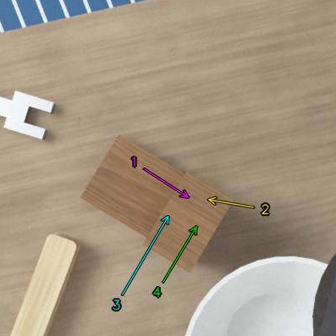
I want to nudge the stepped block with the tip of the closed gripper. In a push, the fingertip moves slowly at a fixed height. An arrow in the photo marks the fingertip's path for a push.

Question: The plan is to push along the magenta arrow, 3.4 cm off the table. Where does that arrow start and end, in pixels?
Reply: From (144, 168) to (188, 197)

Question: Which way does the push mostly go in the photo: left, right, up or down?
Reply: right

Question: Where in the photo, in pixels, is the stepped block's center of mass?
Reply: (170, 209)

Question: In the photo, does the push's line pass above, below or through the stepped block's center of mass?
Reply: Above it

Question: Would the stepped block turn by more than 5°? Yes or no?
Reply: Yes
